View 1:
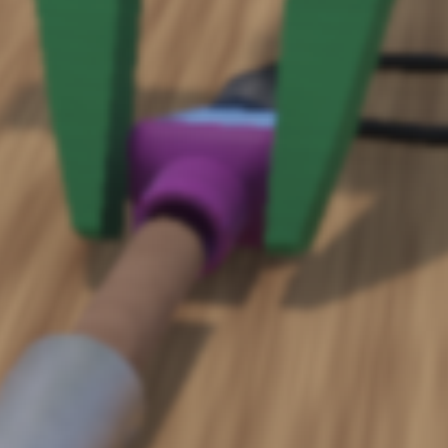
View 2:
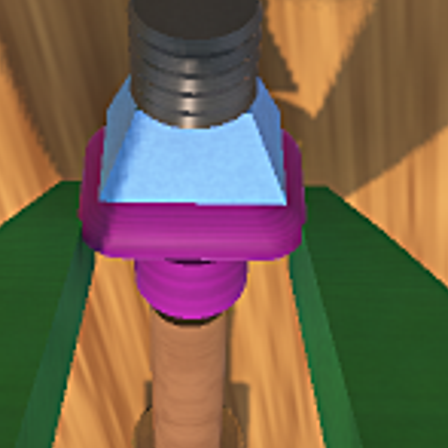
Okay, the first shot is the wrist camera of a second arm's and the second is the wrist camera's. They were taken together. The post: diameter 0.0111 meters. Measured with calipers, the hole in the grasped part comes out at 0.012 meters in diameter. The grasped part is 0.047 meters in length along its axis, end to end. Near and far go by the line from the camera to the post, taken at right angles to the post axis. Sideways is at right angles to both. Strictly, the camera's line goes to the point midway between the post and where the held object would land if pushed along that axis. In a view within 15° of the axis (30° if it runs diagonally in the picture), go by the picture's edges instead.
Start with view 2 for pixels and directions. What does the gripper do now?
It's lined up and straight, so guide it straight on.
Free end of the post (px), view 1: (168, 253)
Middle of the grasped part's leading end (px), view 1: (179, 235)
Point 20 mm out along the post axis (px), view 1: (206, 192)
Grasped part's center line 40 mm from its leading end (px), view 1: (250, 123)
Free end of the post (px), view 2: (189, 294)
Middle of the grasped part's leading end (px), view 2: (191, 273)
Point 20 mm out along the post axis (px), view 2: (190, 196)
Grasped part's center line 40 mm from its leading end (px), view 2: (194, 47)
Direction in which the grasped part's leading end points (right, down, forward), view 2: [0.00, 0.76, 0.65]
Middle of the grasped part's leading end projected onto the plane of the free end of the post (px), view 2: (190, 296)
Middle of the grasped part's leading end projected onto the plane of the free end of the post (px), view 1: (169, 251)
